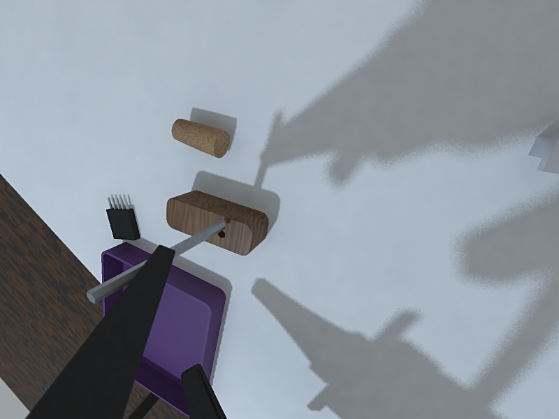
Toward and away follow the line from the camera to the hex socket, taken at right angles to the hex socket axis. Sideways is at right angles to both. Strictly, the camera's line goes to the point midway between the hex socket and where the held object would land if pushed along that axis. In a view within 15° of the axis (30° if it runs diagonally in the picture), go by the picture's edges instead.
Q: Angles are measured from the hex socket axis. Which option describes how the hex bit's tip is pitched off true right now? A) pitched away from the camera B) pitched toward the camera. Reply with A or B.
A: B
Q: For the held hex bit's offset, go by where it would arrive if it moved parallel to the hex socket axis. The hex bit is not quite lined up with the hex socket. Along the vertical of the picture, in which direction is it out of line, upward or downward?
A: Upward
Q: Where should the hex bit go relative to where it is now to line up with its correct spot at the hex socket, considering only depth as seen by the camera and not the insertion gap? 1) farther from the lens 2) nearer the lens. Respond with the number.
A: 1
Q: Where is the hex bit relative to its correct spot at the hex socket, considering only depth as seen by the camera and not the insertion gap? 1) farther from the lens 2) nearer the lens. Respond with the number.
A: 2
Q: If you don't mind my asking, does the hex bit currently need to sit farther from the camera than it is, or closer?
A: farther
